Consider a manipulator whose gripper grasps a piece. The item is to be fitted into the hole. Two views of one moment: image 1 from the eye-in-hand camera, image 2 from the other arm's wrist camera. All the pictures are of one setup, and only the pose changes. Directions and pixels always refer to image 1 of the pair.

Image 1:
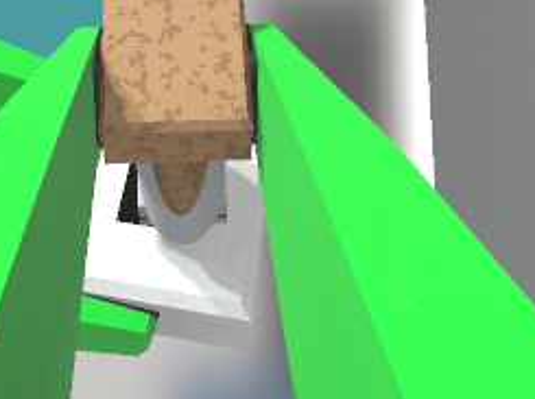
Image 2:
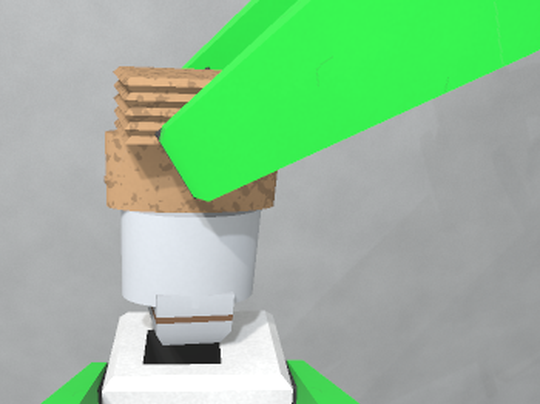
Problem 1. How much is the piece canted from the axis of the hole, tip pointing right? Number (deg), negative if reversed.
1.3
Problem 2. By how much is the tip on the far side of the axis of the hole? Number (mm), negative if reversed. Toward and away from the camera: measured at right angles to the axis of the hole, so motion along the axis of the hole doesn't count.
-1.7
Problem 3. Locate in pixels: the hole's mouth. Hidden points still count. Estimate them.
x=165, y=190
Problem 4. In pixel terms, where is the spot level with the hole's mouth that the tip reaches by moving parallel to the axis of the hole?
x=183, y=197

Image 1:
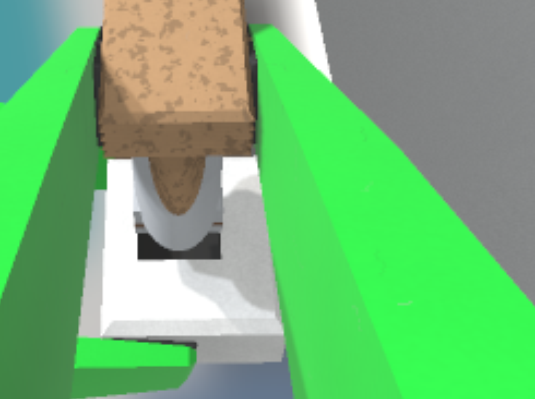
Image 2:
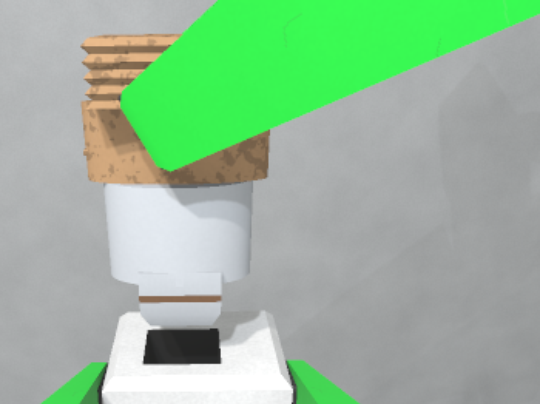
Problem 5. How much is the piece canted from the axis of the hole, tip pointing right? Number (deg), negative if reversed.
0.0
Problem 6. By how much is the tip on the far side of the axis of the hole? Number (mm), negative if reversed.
0.0
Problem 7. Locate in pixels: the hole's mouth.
x=178, y=221
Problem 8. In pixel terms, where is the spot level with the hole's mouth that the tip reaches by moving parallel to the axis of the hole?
x=178, y=221

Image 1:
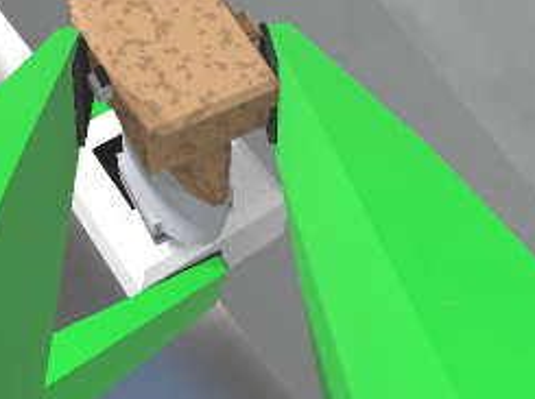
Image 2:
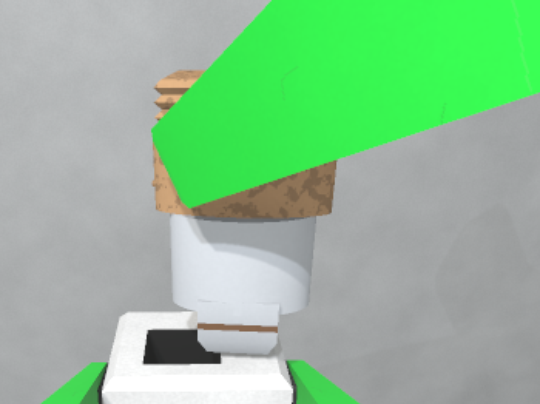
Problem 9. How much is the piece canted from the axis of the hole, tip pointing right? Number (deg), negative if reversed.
0.0
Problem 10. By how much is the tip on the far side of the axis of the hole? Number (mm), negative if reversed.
-11.7
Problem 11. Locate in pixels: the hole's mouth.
x=145, y=159
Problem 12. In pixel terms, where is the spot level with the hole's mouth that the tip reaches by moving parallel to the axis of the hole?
x=175, y=207

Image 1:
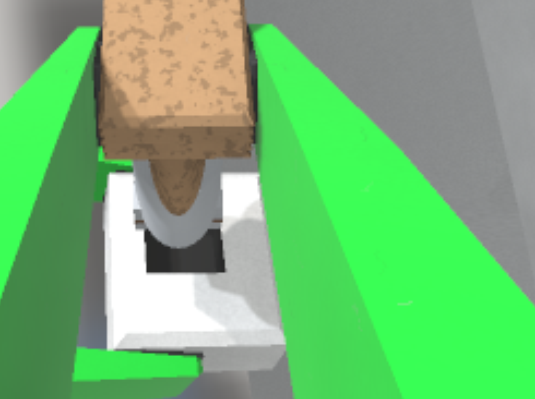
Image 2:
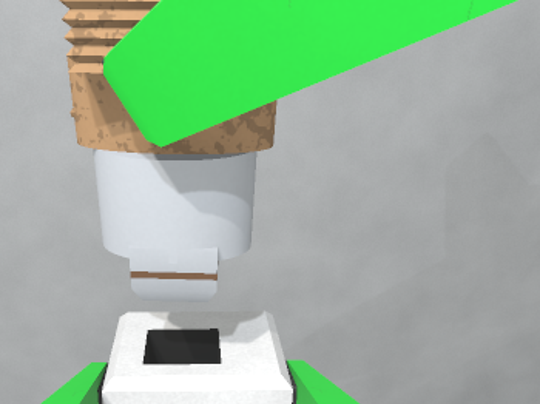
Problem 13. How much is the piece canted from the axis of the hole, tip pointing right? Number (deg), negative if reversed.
7.8
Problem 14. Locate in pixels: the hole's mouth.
x=183, y=235
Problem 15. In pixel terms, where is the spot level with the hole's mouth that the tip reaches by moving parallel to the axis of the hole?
x=167, y=233

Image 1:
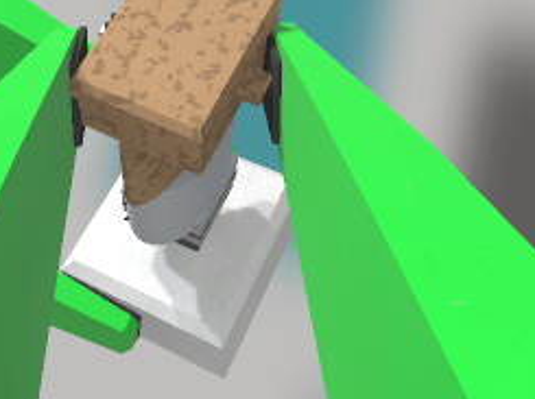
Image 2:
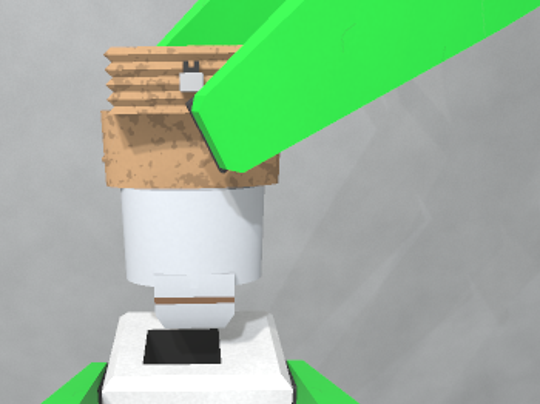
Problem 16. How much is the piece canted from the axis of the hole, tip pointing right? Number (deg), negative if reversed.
-3.2
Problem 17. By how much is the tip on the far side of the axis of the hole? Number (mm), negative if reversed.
-3.7
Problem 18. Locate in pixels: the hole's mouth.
x=179, y=202
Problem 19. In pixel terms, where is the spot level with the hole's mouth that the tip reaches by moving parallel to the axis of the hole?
x=182, y=217
